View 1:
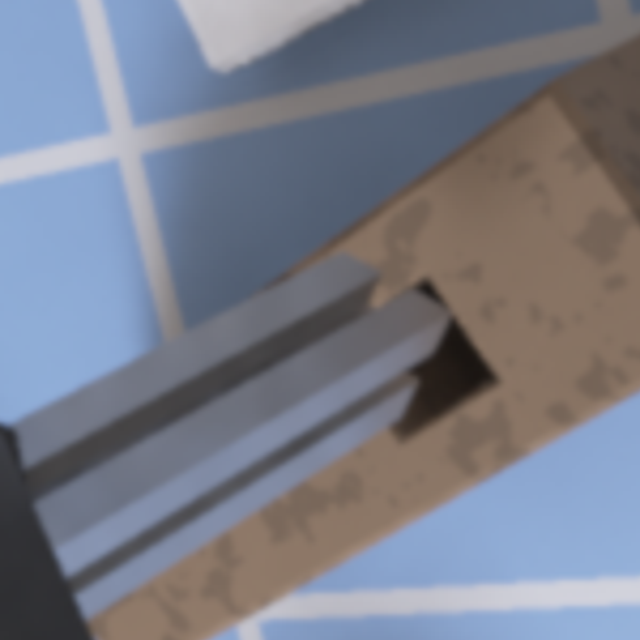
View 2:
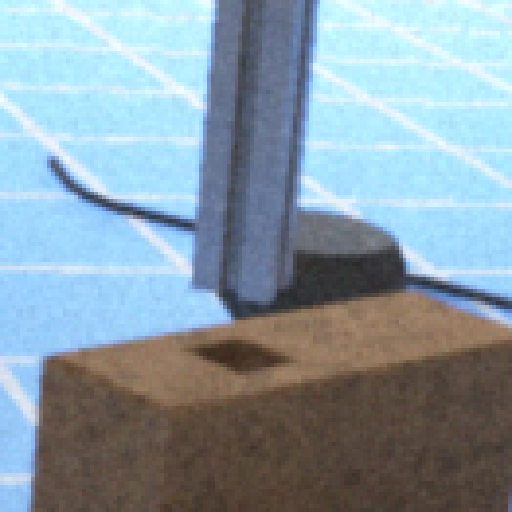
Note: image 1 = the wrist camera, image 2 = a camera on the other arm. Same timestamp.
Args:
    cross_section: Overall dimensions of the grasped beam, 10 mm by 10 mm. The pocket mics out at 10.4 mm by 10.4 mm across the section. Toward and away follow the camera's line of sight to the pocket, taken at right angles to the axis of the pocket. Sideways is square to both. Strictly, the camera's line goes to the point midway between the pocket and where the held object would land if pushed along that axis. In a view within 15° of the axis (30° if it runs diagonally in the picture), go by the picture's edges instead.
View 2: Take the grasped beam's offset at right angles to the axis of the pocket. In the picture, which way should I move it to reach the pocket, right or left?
right
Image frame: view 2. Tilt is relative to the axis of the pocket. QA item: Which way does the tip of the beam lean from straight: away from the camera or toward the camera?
The tip leans 2° away from the camera.
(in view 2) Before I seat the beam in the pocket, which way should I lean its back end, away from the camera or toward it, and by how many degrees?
Away from the camera, by 2 degrees.
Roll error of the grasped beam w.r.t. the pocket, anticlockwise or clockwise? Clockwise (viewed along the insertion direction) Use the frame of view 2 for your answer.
anticlockwise
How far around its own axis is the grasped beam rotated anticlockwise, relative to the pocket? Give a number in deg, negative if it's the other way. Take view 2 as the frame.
28
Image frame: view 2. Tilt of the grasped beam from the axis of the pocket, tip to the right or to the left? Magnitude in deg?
right, 1 degree
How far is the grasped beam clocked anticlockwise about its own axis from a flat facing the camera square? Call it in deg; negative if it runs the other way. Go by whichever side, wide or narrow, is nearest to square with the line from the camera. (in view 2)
-17
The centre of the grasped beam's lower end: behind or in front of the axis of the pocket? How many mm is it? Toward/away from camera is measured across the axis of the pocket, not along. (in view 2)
in front, 5.7 mm
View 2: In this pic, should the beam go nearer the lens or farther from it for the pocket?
Farther
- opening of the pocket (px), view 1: x=412, y=358
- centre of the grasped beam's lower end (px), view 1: x=371, y=334
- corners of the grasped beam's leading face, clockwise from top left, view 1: x=342, y=250, x=453, y=312, x=400, y=418, x=294, y=356
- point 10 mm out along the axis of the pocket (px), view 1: x=355, y=395
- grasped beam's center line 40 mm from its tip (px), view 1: x=107, y=488
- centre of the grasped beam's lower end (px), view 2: x=241, y=285
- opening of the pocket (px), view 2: x=241, y=355
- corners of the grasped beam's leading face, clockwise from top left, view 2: x=189, y=288, x=216, y=267, x=291, y=282, x=267, y=303
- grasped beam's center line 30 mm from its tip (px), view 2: x=263, y=43
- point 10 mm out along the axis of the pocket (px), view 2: x=249, y=279
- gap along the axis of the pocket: 10.8 mm
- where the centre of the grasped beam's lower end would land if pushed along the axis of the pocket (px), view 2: x=231, y=367
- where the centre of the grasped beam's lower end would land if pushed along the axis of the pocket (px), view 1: x=433, y=297
